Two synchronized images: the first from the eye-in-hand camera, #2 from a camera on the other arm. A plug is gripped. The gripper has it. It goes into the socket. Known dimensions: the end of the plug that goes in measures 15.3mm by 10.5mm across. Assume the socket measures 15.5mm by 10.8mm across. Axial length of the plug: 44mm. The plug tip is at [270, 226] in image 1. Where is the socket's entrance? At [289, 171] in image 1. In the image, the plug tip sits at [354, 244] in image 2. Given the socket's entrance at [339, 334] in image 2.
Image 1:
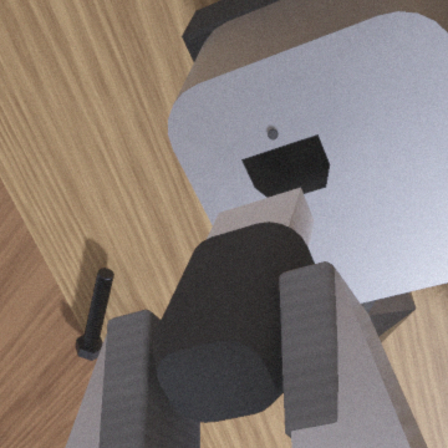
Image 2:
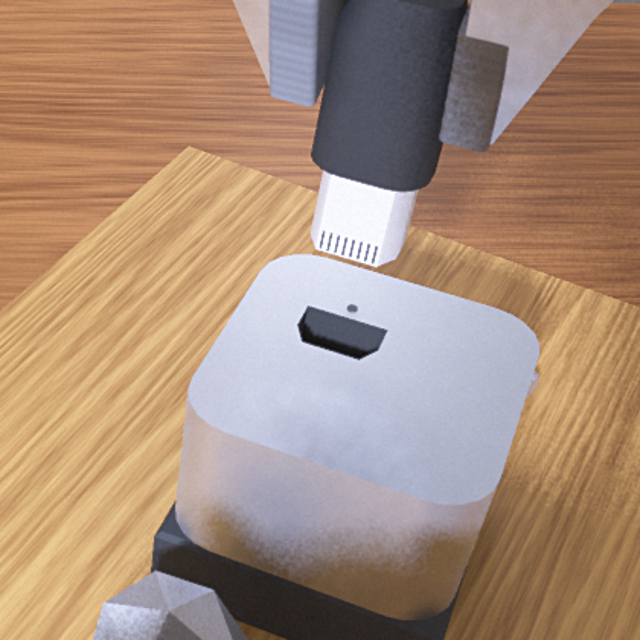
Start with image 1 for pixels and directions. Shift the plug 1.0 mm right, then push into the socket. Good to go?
Not yet. Swing the plug's tail end 3 degrees right and 4 degrees away from the camera, pivoting on its tip. Then make that move, and slide it straight in.
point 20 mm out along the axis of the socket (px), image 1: [275, 229]
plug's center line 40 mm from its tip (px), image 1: [221, 367]
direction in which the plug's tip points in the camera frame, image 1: [0.20, -0.60, 0.77]
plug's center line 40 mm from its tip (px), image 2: [408, 13]
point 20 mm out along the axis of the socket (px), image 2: [359, 243]
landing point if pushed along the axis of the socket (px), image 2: [335, 331]
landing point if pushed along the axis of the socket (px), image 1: [284, 171]

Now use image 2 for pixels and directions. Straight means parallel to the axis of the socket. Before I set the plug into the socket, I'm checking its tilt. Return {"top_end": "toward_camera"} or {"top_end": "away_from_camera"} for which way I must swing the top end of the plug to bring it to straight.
{"top_end": "toward_camera"}

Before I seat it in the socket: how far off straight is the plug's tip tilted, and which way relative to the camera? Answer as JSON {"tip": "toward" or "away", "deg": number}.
{"tip": "toward", "deg": 5}
